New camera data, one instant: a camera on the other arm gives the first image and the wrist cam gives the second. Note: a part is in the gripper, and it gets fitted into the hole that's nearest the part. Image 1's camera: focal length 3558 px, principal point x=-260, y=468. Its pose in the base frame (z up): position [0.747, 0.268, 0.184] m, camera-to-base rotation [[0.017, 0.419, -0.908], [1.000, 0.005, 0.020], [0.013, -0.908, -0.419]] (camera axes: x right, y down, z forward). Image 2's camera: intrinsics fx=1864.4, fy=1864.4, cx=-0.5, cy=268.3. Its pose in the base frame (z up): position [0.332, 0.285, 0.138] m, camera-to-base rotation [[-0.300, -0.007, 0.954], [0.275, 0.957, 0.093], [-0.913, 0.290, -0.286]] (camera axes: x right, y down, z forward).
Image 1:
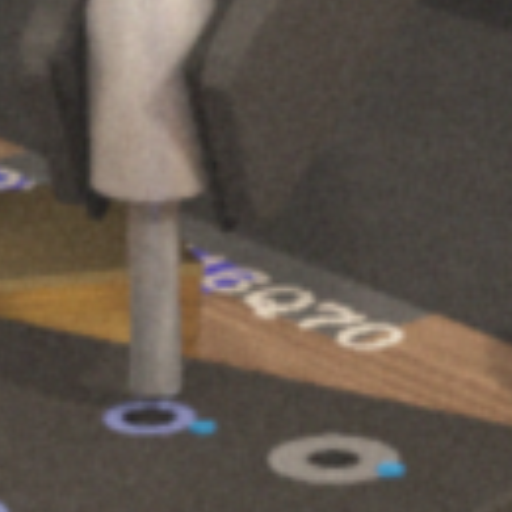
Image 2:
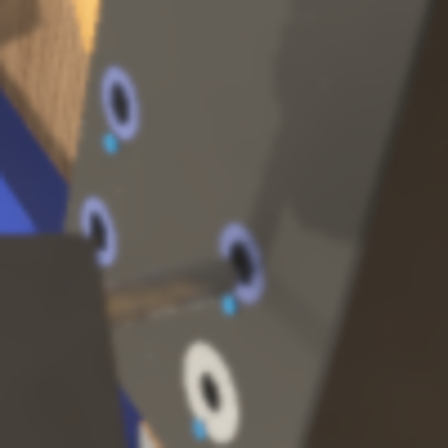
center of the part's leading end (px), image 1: x=155, y=394
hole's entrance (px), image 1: x=149, y=417
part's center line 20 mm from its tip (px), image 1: x=153, y=155
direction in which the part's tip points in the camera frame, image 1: [0.06, 0.92, 0.39]
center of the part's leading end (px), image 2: x=232, y=274
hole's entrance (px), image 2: x=241, y=263
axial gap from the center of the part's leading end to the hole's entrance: 2 mm
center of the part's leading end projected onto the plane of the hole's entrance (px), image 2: x=247, y=270
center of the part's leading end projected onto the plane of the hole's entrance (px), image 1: x=156, y=413

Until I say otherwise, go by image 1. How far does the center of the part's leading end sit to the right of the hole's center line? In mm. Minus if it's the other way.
1

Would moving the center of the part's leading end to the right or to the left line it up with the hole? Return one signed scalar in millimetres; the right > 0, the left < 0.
-1
